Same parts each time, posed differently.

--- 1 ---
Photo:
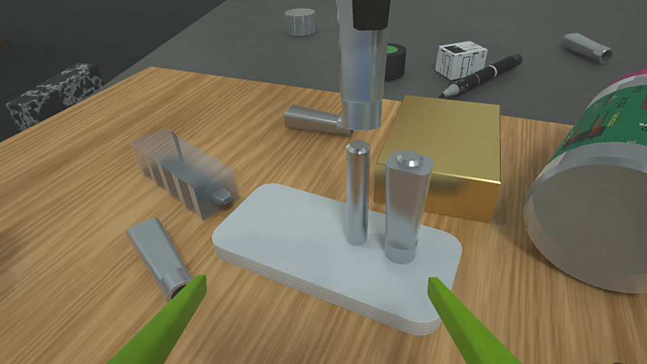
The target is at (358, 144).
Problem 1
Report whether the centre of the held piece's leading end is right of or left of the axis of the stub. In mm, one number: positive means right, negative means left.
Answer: 1

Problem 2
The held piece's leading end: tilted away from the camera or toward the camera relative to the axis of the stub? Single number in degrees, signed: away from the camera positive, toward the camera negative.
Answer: -13.4

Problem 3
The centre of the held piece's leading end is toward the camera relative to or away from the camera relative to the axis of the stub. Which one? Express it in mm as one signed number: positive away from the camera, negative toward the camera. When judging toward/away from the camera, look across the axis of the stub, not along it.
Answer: -10

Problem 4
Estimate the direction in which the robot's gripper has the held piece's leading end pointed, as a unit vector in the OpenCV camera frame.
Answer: [0.02, 0.92, 0.40]

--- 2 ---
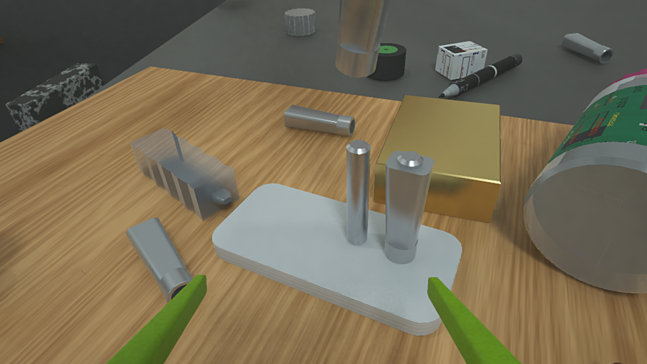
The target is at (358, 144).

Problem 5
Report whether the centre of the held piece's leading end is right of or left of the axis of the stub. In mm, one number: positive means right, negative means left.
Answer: -1

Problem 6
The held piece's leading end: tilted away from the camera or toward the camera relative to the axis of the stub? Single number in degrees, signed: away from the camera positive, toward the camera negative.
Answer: 12.1

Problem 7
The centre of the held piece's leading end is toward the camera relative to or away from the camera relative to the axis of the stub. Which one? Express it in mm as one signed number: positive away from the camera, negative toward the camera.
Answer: 0

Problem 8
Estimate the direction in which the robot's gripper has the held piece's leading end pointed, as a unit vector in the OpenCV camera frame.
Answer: [-0.07, 0.65, 0.76]

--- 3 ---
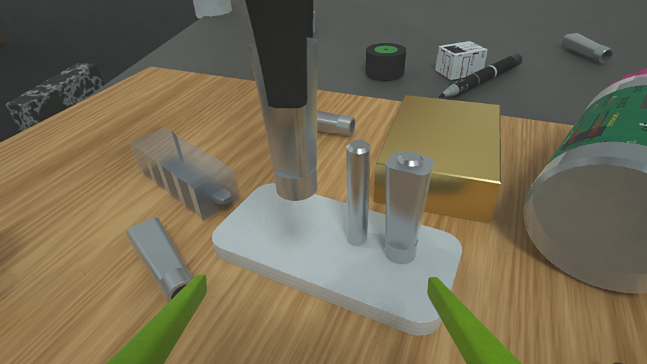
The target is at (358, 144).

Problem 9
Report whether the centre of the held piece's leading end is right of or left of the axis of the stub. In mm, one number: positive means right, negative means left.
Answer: -21

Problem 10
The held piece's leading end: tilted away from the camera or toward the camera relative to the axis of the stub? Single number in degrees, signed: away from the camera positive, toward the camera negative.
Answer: 0.0

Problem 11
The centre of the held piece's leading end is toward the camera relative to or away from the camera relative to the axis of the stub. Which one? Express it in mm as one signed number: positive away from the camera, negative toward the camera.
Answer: -25

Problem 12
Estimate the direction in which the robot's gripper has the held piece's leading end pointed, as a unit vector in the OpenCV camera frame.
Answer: [0.04, 0.80, 0.60]

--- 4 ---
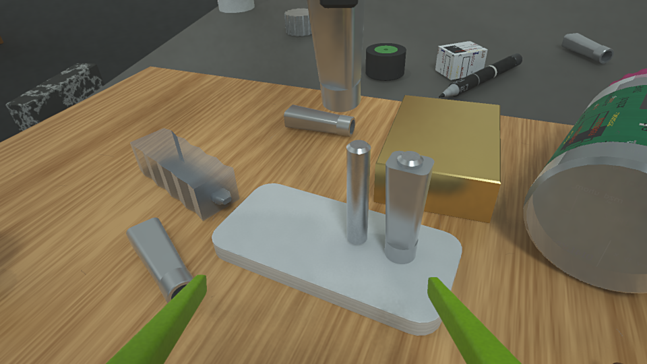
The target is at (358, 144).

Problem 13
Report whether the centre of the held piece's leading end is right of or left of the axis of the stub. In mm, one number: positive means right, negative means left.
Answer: -6

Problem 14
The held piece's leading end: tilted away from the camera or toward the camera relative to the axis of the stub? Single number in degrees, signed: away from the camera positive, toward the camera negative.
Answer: 11.2

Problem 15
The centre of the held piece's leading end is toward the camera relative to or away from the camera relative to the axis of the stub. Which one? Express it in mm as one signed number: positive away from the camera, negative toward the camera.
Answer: -2

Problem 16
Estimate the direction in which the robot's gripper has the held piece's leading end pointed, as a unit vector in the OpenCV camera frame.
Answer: [0.08, 0.67, 0.74]
